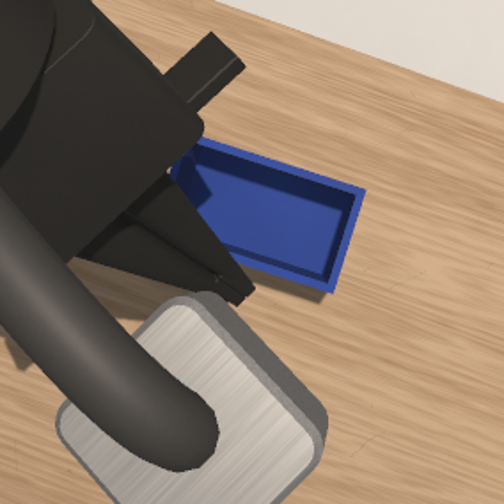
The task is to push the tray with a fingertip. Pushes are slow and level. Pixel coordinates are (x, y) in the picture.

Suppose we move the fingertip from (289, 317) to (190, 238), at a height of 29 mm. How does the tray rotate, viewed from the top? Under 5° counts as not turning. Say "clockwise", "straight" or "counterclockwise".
clockwise
